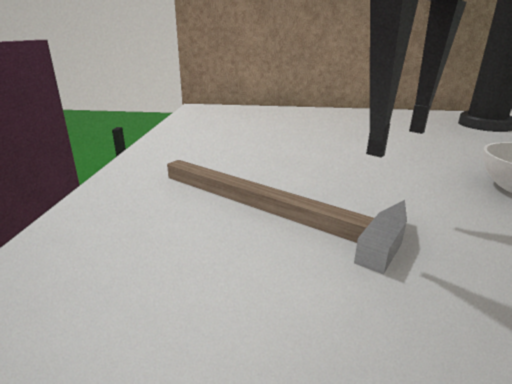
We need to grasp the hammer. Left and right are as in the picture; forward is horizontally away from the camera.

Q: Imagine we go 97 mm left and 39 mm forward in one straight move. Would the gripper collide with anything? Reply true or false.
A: false
